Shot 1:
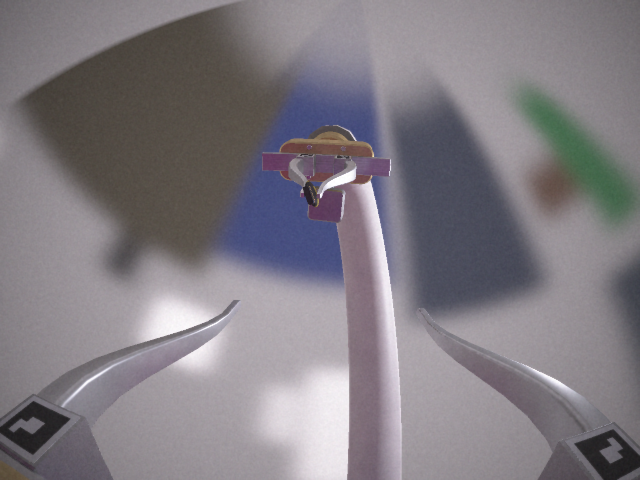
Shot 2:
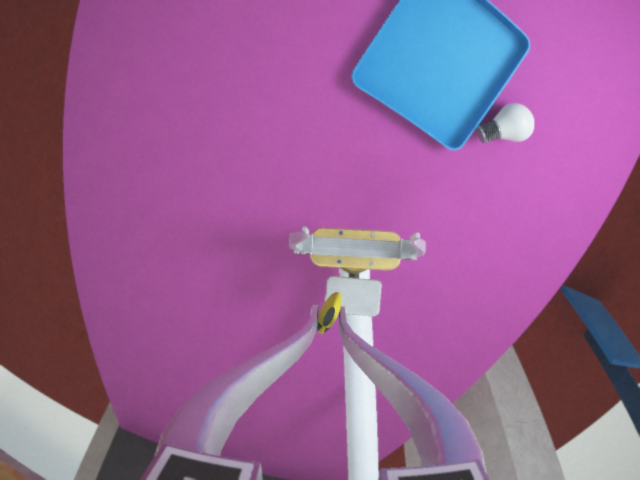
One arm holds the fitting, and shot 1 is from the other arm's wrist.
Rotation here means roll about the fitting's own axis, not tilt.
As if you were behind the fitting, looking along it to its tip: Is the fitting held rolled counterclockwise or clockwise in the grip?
clockwise
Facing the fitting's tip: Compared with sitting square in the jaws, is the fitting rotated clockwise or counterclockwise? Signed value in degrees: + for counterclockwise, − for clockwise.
22
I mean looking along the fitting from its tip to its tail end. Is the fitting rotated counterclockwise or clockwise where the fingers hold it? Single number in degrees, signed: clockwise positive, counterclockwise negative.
-22
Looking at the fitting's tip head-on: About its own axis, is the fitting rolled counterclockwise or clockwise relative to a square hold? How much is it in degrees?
22° counterclockwise
